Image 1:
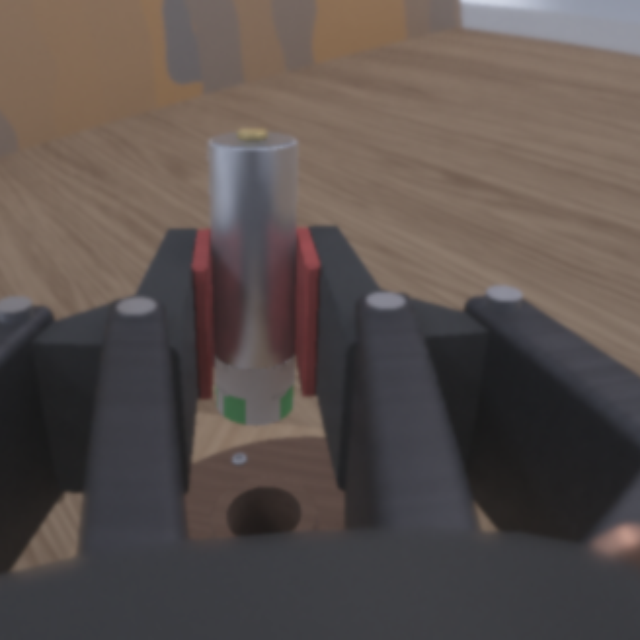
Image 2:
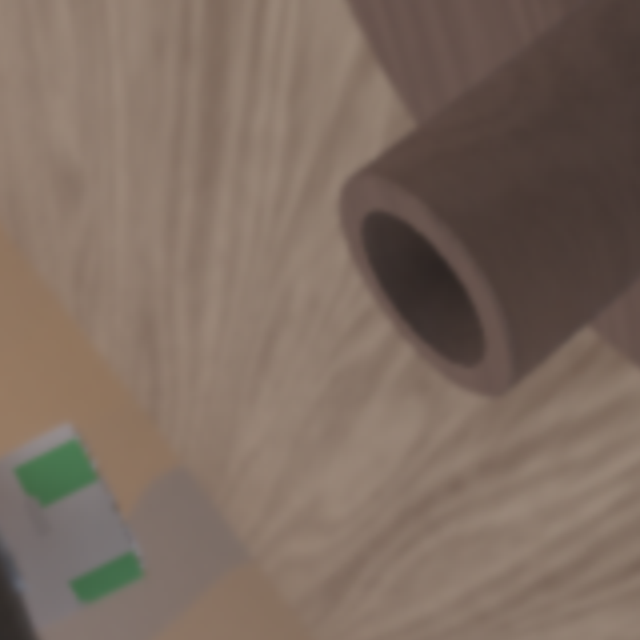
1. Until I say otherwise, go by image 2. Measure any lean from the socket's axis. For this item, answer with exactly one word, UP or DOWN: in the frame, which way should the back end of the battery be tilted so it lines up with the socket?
DOWN
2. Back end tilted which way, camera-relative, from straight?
Away from the camera.
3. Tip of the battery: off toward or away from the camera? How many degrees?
Toward, 5°
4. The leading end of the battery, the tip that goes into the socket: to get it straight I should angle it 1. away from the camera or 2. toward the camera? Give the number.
1
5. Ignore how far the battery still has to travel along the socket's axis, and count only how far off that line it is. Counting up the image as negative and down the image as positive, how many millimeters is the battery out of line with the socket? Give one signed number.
-1.6 mm
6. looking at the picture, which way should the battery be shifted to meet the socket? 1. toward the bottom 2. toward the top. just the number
1
